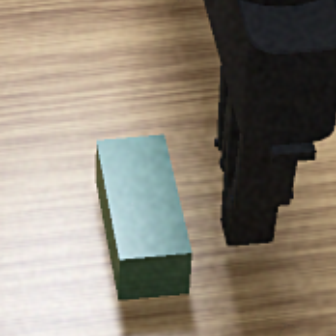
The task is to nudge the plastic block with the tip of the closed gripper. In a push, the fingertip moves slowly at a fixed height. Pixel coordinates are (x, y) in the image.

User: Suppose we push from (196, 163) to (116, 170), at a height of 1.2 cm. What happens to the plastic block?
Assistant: It slides, and turns counterclockwise by about 40° (seen from above).

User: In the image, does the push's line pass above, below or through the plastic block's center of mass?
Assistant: Above it

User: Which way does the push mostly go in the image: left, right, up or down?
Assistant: left
